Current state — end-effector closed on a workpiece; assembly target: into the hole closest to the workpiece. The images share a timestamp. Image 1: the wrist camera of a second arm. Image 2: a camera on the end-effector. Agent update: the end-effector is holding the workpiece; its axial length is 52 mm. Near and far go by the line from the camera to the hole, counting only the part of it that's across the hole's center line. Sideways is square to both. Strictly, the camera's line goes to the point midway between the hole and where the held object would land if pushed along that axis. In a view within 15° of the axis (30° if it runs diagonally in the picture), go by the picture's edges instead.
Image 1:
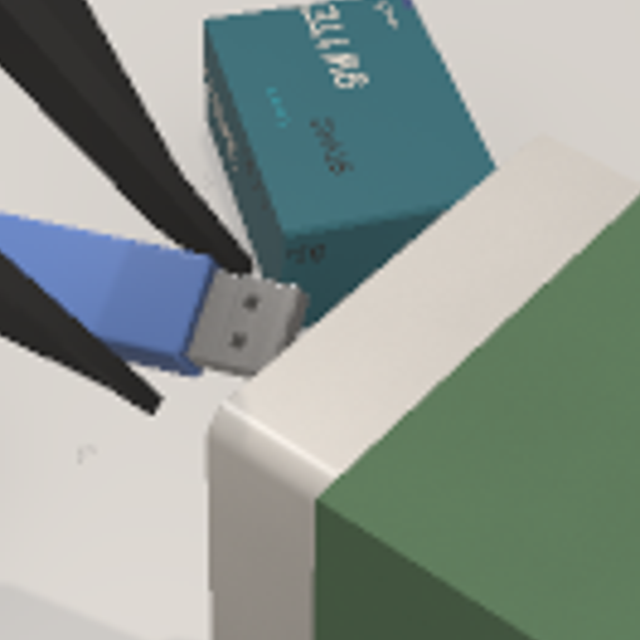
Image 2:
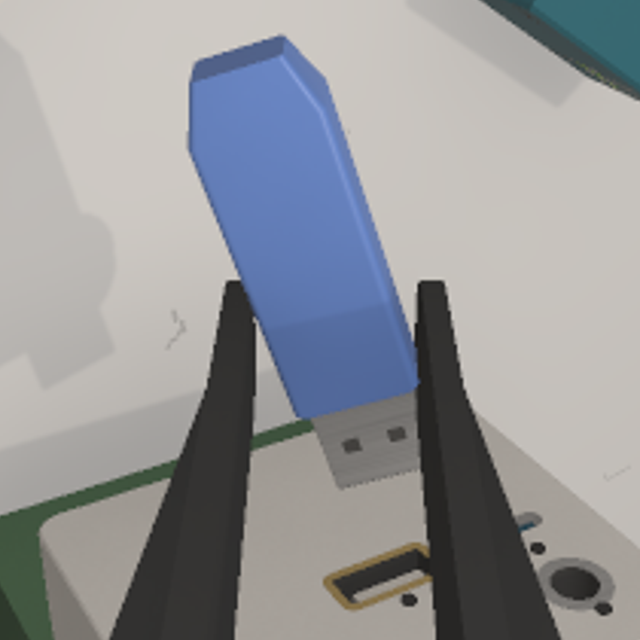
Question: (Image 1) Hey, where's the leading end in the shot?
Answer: [291, 336]
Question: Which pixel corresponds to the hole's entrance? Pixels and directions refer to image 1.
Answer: [391, 397]
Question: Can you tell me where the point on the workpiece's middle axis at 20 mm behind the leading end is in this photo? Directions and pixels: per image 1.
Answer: [151, 306]
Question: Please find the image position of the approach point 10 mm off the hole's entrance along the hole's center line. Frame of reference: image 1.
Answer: [329, 359]
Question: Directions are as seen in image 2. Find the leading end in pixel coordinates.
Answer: [387, 466]
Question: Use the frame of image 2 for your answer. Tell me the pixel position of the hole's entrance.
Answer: [385, 575]
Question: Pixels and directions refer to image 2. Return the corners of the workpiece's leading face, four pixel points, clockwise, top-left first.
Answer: [338, 467], [436, 442], [439, 465], [338, 491]
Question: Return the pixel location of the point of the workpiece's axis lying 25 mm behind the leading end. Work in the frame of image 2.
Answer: [322, 287]
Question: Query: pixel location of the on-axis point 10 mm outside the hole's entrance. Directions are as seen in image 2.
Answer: [387, 510]
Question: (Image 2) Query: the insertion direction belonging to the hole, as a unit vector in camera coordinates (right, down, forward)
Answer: [0.00, 0.86, 0.51]
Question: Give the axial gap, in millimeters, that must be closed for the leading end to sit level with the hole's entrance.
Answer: 16 mm
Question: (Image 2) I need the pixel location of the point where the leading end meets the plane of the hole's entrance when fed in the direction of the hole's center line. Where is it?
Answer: [385, 574]
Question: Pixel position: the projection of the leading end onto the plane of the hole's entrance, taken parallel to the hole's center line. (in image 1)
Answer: [391, 397]
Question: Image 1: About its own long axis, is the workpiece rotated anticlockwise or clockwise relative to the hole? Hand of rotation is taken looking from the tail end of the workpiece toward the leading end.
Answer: clockwise
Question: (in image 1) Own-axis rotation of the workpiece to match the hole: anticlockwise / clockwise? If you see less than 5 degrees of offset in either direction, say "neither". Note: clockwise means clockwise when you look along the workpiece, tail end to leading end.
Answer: anticlockwise
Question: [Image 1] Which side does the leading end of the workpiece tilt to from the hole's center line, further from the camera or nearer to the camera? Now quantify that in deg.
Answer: 4 degrees further
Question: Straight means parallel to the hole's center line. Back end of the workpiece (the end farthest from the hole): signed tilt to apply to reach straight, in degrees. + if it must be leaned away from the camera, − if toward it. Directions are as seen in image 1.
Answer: 4°
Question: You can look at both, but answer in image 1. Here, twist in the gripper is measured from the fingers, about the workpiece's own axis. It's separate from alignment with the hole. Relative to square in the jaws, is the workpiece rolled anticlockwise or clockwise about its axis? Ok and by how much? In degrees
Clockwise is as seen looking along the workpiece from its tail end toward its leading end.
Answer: 0 degrees
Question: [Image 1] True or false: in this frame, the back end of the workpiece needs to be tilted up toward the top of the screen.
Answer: True
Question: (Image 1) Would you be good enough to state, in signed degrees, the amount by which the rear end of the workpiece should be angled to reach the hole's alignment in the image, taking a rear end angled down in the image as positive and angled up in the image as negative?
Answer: -17°
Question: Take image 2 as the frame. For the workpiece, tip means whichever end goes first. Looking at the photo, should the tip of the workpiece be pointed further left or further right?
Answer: It should be pointed further left.
